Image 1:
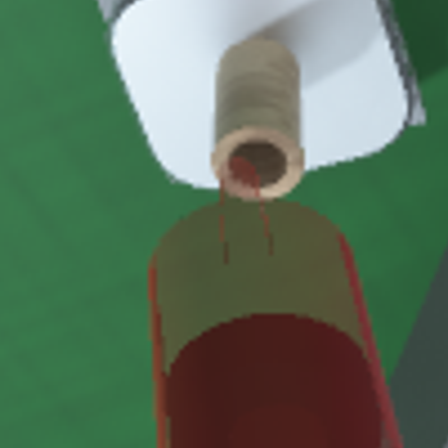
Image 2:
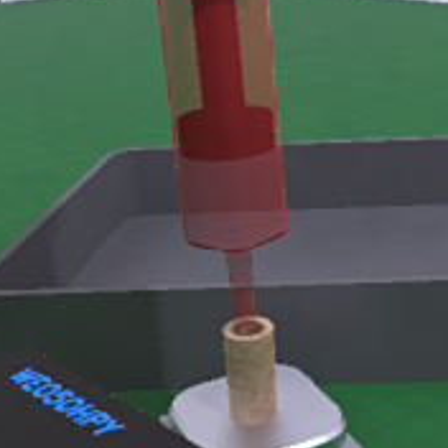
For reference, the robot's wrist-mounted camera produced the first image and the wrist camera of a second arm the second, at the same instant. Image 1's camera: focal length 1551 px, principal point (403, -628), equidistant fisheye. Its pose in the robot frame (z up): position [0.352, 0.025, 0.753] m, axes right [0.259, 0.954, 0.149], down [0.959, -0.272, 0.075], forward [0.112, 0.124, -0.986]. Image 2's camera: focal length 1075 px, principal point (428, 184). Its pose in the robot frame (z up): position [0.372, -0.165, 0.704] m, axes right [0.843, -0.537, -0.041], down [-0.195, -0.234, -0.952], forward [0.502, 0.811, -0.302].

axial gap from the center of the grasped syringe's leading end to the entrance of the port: 2.3 mm
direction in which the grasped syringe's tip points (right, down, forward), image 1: [-0.17, -0.08, 0.98]
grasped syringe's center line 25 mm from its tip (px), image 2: (232, 191)
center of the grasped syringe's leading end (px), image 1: (236, 172)
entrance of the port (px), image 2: (248, 328)
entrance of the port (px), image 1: (257, 164)

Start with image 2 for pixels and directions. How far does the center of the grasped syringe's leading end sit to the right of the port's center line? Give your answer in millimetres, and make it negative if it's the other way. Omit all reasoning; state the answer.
-0.4
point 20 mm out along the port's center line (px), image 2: (241, 228)

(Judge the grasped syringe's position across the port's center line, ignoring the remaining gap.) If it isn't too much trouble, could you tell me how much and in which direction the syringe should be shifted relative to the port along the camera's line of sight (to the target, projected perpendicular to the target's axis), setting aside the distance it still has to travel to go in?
2.1 mm away from the camera

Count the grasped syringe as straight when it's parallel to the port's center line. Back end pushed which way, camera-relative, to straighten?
Toward the camera.

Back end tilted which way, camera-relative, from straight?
Away from the camera.
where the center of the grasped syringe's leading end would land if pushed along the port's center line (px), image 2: (246, 333)
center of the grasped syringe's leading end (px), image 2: (245, 322)
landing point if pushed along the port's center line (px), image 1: (237, 159)
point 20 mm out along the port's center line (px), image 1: (257, 287)
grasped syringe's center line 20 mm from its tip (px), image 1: (254, 294)
